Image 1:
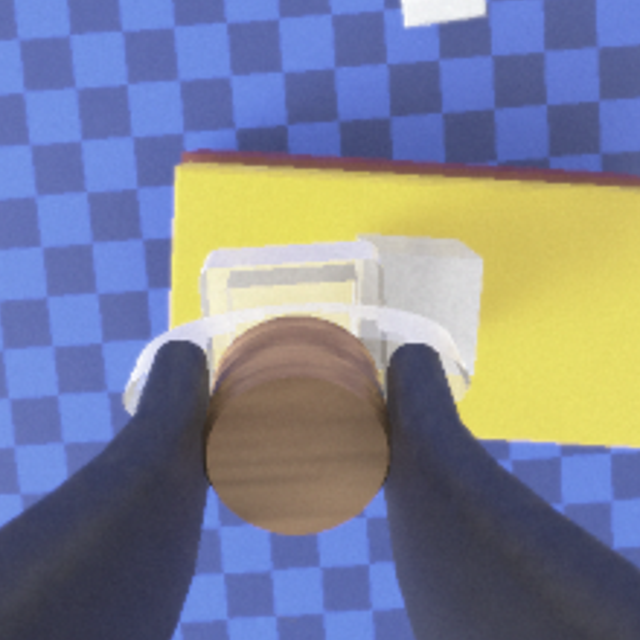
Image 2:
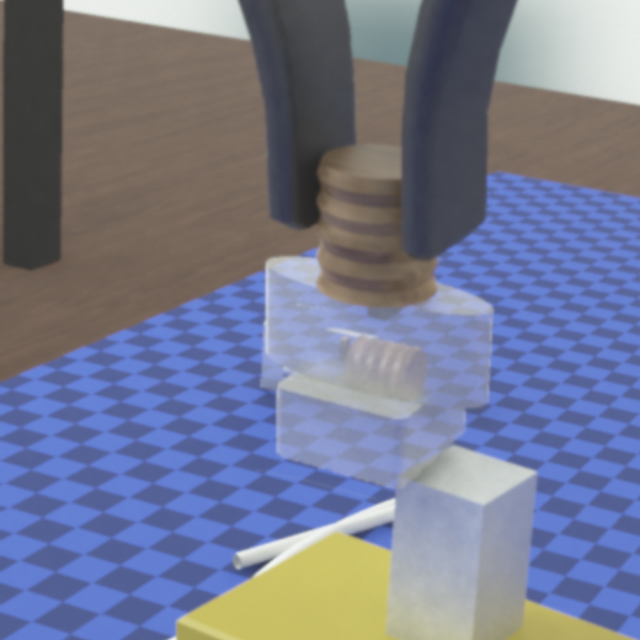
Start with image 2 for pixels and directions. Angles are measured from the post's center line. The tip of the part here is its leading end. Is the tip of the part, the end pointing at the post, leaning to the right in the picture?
Yes
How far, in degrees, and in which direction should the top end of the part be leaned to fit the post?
2° to the right
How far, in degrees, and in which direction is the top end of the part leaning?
2° to the left
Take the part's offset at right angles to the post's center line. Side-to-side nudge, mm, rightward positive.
14.3 mm
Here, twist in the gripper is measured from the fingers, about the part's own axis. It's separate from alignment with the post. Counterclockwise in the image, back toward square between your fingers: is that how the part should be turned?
No
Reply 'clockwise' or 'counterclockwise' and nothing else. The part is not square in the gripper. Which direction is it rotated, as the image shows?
counterclockwise
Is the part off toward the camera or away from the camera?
away from the camera
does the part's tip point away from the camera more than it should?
yes
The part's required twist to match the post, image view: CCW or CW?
CW
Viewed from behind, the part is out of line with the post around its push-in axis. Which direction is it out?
Counterclockwise
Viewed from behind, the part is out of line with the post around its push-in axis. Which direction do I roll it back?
Clockwise
